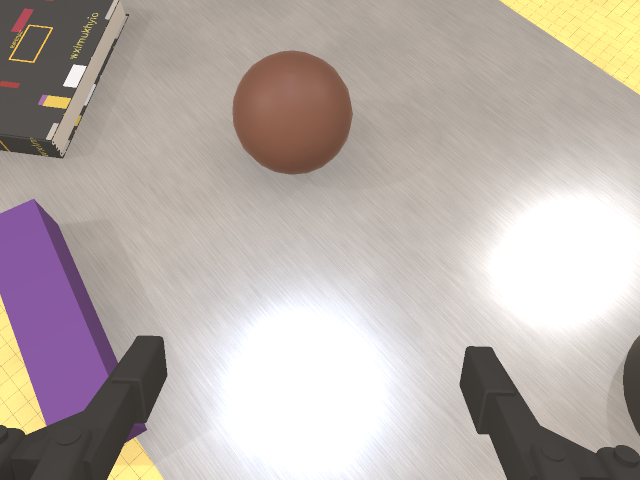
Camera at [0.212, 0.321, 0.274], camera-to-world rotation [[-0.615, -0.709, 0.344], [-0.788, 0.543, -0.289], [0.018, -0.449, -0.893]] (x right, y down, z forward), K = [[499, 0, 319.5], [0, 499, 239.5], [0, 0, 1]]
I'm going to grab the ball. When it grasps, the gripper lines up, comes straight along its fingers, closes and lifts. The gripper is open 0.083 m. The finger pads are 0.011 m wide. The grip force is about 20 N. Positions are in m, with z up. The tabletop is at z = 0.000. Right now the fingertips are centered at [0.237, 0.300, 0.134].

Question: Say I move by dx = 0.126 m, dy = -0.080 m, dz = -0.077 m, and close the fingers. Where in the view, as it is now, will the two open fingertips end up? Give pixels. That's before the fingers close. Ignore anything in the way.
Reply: [213, 121] and [363, 126]

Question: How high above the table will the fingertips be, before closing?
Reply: 0.057 m

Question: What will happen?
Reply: It slips out as the fingers close.

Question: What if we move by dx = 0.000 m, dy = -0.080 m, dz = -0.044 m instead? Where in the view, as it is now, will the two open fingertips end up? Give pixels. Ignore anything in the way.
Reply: [367, 262] and [572, 269]

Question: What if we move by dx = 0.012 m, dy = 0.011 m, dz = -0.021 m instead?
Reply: [135, 364] and [394, 372]
